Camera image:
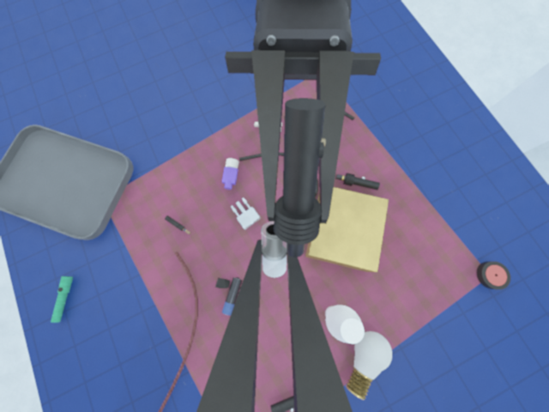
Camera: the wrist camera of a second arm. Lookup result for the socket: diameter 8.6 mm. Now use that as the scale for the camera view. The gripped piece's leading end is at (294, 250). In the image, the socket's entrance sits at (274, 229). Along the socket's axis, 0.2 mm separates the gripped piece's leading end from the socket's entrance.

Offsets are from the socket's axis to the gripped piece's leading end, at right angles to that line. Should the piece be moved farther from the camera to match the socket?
Yes

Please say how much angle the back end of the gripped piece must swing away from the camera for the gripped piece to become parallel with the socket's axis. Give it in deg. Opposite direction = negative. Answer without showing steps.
0

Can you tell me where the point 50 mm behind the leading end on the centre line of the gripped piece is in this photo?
(301, 150)

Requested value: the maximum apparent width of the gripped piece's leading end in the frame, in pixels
17 px

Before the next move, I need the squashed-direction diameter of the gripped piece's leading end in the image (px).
13 px

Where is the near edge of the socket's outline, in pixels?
(274, 235)

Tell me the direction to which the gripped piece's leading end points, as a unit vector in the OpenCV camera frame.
[0.00, 0.79, 0.61]

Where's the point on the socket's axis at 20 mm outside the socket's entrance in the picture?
(274, 197)

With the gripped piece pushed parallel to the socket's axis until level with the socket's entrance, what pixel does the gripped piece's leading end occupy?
(294, 251)

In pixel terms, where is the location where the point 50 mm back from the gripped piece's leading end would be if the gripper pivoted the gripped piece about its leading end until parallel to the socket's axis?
(301, 150)
